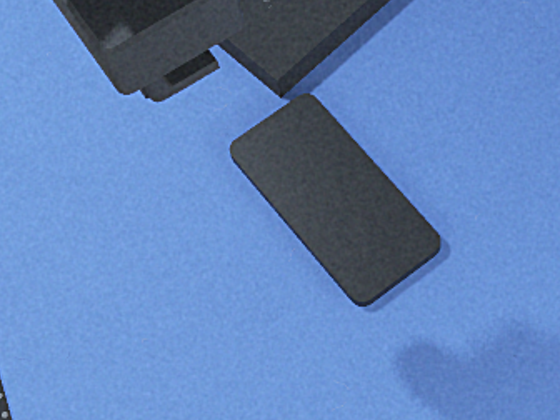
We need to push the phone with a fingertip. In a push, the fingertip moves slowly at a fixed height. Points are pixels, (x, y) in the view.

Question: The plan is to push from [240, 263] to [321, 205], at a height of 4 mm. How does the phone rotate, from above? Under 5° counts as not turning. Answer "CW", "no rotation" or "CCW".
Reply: no rotation
